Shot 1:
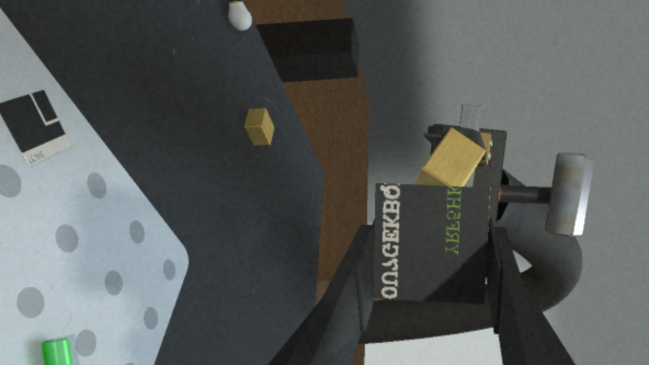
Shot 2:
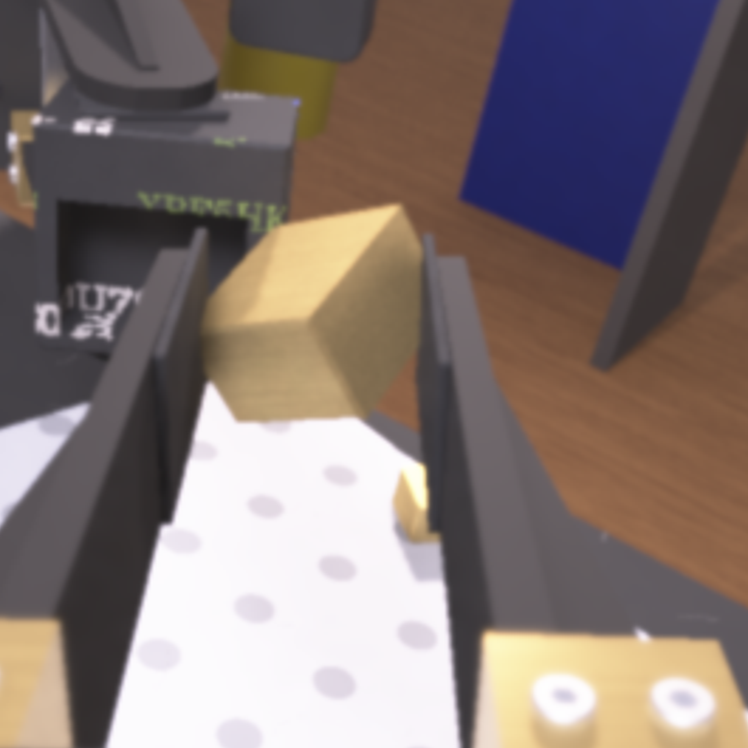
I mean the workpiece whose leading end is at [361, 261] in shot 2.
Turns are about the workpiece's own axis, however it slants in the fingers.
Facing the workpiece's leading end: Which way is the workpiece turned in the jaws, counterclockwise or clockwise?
Clockwise
